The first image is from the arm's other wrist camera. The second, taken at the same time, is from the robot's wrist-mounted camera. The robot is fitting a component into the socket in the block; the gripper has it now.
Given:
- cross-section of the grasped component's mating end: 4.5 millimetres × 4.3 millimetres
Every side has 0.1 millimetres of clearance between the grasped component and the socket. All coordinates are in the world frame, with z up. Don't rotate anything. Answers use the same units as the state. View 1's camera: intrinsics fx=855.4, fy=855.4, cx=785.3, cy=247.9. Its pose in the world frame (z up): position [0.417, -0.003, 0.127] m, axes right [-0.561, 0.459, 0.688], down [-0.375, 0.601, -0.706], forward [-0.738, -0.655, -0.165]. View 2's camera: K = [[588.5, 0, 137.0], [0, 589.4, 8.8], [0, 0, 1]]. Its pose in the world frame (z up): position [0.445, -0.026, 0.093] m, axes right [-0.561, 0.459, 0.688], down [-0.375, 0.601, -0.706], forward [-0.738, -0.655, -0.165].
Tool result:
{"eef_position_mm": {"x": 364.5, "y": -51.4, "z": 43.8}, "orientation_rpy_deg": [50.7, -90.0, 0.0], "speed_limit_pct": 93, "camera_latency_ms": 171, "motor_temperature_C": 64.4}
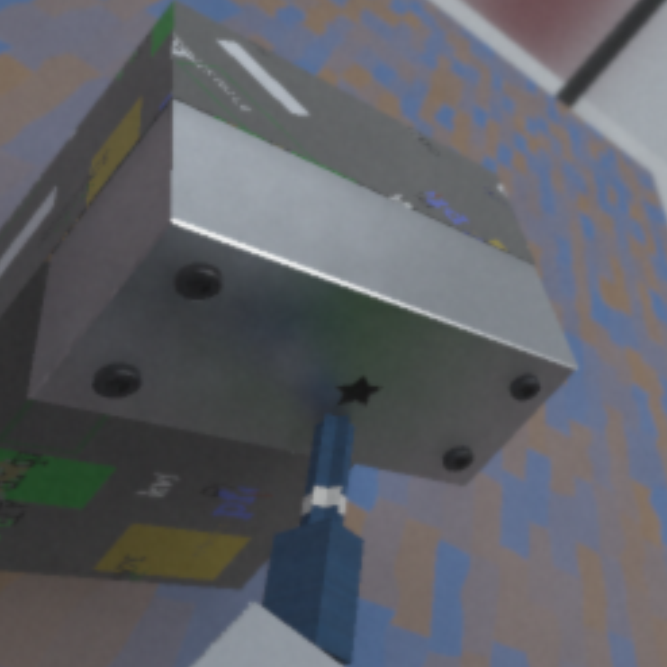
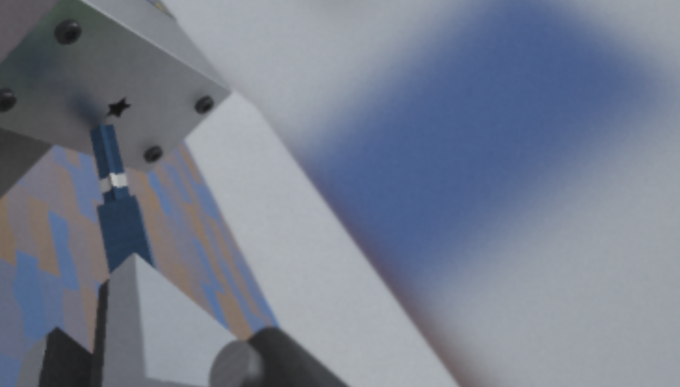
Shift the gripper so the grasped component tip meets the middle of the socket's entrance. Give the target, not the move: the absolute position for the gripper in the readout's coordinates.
{"x": 364.6, "y": -52.1, "z": 48.6}
